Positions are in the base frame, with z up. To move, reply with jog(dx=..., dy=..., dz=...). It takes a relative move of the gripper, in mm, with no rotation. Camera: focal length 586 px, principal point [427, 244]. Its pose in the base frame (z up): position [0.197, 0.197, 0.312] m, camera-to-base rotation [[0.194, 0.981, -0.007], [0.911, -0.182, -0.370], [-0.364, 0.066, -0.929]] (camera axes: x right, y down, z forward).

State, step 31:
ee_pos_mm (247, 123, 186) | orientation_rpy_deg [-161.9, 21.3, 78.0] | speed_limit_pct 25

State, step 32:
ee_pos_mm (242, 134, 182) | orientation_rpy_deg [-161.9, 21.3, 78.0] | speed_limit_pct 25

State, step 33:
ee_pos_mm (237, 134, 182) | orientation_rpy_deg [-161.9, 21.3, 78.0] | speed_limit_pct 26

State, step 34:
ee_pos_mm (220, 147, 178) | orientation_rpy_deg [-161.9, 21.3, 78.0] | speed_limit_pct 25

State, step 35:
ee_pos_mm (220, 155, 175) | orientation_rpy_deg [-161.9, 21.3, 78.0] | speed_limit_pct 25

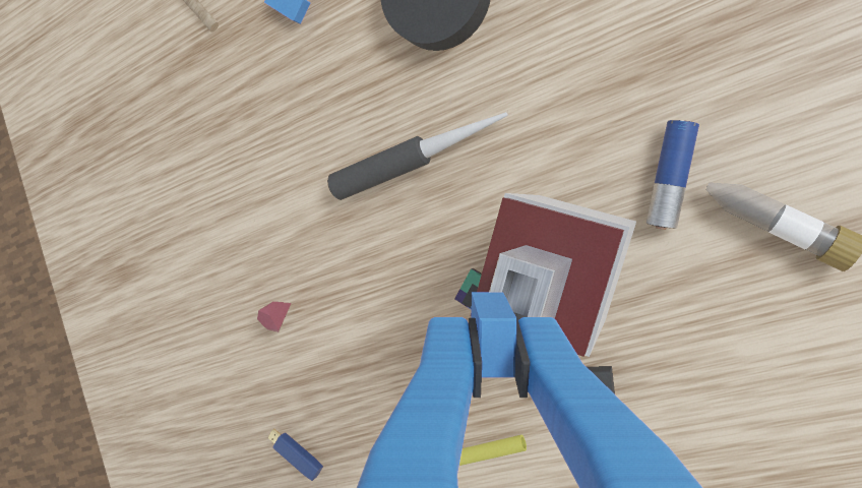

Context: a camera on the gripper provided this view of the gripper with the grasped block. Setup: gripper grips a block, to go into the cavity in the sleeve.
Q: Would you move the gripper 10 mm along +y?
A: jog(dx=0, dy=10, dz=0)
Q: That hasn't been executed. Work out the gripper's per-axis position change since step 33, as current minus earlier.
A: (-17, 21, -7)
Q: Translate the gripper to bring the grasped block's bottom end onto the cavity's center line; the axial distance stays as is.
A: jog(dx=0, dy=0, dz=0)
